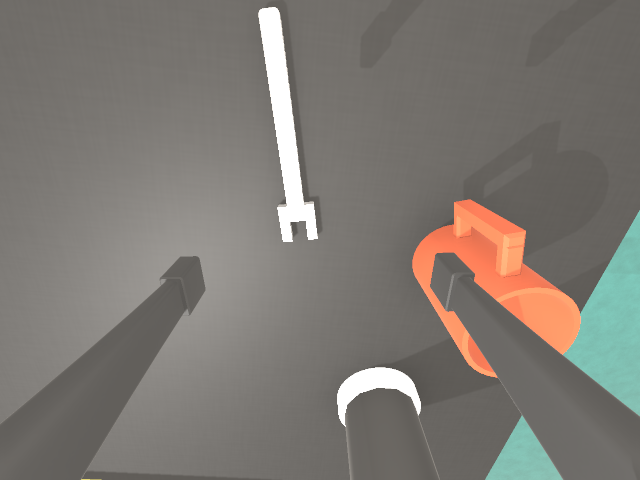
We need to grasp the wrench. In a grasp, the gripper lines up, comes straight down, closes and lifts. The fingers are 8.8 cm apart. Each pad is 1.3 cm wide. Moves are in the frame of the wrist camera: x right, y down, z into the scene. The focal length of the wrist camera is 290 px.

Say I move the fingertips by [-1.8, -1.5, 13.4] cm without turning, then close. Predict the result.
It's held firmly, and lifts cleanly.

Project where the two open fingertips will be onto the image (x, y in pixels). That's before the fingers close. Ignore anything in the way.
[245, 237] and [349, 236]
